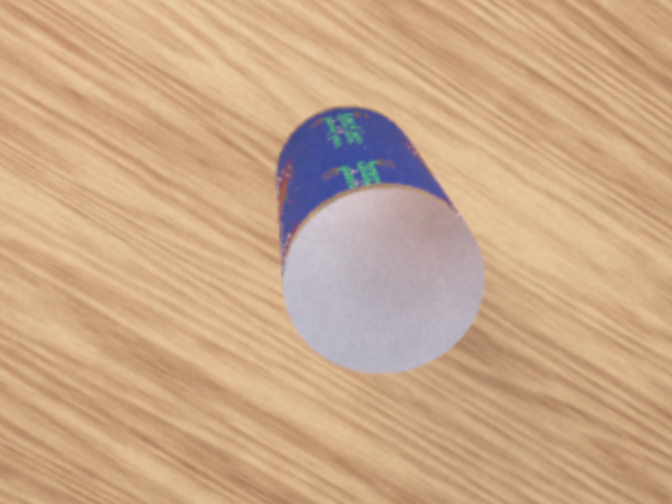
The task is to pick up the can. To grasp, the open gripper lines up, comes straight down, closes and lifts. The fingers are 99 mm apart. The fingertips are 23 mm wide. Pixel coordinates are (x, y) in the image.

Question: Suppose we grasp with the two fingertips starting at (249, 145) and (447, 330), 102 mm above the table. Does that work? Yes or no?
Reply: Yes
